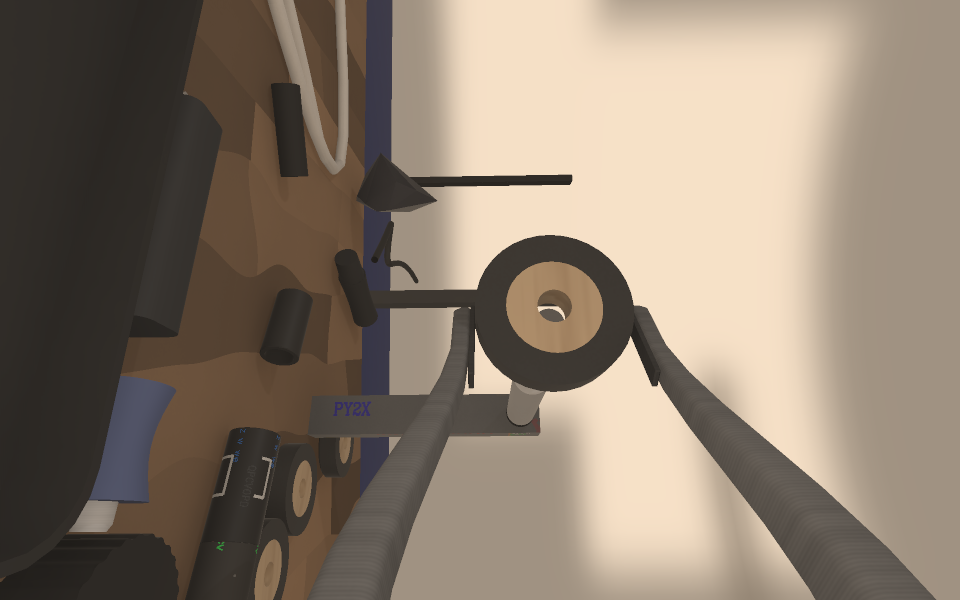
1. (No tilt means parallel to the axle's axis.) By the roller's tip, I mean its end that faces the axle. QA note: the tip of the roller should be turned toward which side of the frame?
Right
